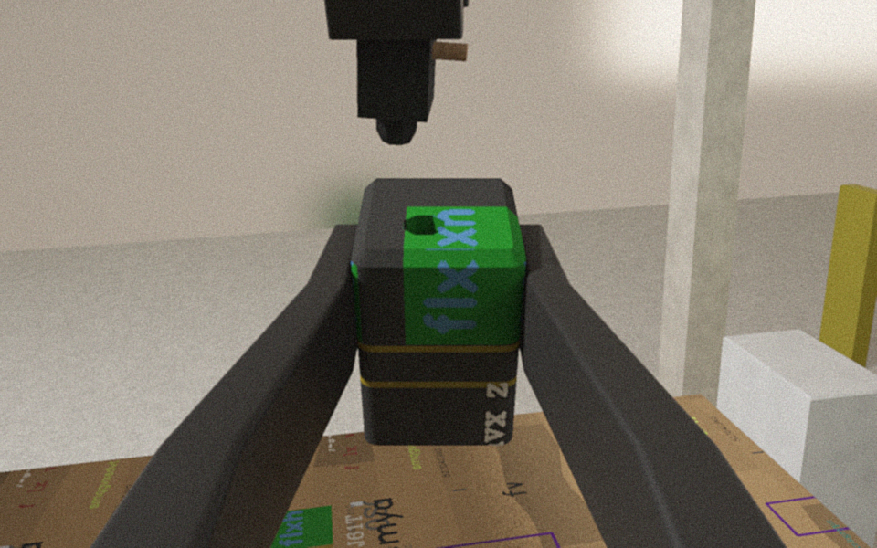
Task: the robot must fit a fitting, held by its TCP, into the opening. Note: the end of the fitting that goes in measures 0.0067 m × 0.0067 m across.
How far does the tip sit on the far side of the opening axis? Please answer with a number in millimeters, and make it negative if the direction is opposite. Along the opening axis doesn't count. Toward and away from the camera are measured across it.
-1.6
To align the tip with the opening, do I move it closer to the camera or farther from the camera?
Farther
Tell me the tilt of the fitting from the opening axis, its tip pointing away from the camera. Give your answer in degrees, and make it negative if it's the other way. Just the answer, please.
-1.2
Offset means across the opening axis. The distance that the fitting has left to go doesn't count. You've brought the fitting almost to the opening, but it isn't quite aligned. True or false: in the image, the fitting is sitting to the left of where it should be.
True
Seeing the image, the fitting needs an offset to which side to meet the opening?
The right
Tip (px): [396, 140]
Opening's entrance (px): [424, 224]
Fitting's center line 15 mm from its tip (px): [398, 51]
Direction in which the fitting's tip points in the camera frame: [-0.05, 0.86, 0.52]
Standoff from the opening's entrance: 17.4 mm
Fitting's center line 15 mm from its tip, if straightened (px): [393, 51]
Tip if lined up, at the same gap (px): [423, 136]
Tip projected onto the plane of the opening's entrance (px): [399, 229]
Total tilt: 3.0°
